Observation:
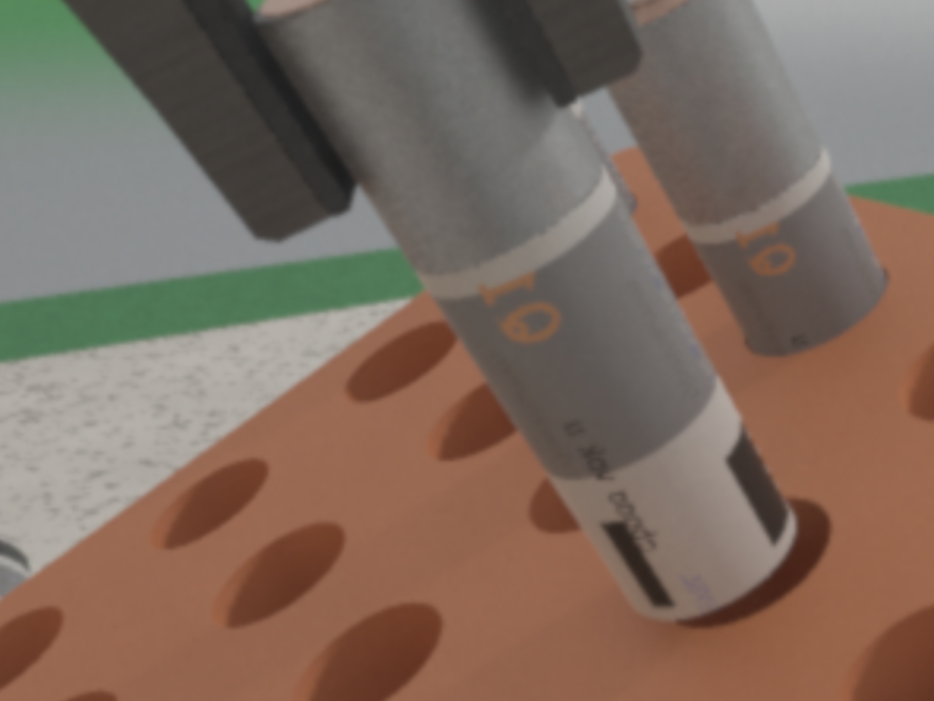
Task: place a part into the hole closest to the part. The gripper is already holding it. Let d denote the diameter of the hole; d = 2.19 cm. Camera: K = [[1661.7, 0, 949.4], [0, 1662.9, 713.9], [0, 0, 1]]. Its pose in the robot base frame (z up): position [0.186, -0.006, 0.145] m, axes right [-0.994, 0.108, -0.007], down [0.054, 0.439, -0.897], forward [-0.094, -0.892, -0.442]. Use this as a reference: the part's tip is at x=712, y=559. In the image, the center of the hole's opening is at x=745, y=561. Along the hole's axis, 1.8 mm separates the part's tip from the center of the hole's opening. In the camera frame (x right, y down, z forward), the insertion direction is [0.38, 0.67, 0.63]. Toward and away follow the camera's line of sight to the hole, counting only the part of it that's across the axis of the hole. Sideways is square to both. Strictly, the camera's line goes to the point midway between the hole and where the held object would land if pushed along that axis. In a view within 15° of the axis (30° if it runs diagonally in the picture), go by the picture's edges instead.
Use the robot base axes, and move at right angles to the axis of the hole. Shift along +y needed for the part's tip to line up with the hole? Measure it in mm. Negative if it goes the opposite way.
0

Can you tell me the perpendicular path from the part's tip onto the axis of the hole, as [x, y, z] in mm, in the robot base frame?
[-2.9, 0.2, 1.2]

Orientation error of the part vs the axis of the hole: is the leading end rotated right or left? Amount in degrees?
2° left

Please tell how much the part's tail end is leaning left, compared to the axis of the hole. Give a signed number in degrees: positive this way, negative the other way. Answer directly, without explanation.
-2

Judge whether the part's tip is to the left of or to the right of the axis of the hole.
Left

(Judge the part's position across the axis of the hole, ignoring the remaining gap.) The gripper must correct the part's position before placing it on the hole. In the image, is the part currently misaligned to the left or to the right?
To the left
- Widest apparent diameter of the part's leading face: 183 px
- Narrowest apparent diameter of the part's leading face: 92 px
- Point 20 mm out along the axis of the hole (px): x=659, y=423
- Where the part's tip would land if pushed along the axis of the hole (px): x=720, y=571
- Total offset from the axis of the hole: 3 mm
